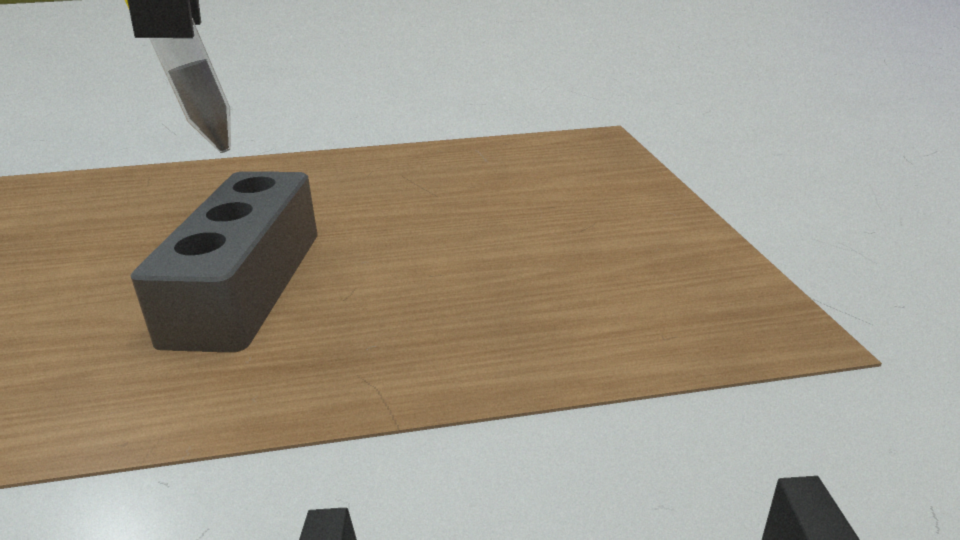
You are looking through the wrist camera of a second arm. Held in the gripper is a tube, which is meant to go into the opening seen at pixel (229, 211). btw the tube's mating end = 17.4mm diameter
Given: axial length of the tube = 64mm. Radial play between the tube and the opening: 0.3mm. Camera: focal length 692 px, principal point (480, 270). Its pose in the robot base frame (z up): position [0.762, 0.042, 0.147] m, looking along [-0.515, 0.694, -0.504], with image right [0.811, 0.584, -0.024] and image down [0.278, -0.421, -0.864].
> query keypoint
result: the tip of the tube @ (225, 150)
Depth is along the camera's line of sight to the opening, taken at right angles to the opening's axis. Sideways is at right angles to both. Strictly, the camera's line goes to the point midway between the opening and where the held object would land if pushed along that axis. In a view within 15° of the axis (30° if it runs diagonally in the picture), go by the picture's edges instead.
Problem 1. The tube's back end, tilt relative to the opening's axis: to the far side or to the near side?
Far side

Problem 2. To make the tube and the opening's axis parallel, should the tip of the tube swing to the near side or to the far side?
Far side

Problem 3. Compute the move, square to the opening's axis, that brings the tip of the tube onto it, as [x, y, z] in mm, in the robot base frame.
[14.2, -13.1, 0.0]

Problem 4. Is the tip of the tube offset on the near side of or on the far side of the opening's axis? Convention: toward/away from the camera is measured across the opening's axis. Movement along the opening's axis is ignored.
Far side

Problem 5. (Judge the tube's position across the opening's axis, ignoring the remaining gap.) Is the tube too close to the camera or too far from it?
Too far

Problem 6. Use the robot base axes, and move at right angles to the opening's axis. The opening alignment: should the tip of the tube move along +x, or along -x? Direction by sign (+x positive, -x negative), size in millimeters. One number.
14.2

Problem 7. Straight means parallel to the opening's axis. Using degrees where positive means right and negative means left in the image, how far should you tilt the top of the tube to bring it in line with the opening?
11°

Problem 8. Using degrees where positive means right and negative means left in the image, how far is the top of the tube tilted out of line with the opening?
-11°

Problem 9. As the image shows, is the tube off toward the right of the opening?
Yes

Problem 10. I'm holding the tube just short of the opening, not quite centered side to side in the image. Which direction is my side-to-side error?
Rightward.

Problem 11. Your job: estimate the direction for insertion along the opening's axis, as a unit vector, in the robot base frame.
[0.00, 0.00, -1.00]
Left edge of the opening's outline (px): (205, 215)
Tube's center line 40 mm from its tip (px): (181, 53)
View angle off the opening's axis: 67°
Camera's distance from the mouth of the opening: 29.4 cm
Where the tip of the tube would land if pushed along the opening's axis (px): (234, 192)
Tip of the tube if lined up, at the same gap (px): (219, 168)
